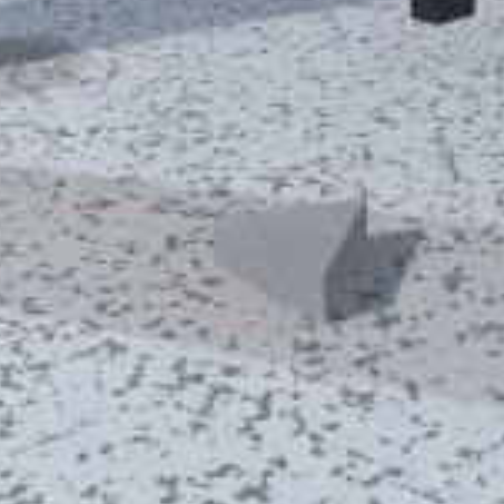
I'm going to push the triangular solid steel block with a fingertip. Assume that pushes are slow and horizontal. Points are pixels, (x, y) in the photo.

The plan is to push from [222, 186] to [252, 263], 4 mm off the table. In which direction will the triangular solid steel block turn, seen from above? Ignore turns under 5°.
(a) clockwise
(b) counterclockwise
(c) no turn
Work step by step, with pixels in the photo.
In the photo, it goes mostly down.
The center of mass is at [301, 252]. Projected to the push's height, it's at [302, 264].
The push's line passes left of the center of mass.
Pushing down, left of the center of mass, turns it counterclockwise.
Answer: b
